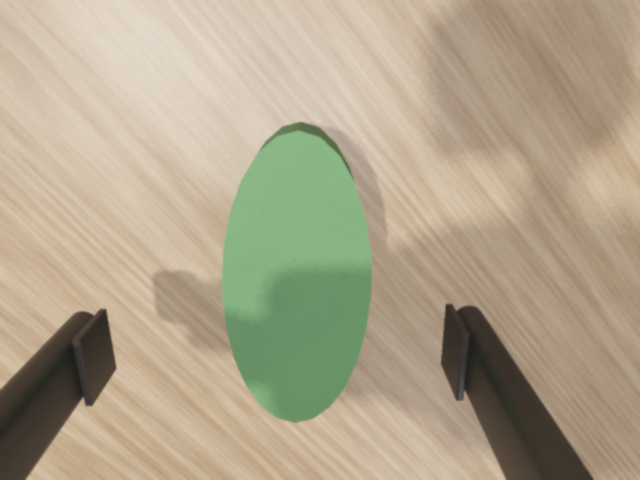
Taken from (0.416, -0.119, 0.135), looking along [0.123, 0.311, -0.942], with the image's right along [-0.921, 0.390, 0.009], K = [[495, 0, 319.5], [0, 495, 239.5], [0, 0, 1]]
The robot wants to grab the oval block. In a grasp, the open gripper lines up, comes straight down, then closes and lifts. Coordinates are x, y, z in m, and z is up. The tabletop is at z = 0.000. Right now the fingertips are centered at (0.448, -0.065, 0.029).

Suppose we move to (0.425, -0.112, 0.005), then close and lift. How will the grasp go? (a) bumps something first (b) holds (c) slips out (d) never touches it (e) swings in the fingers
c
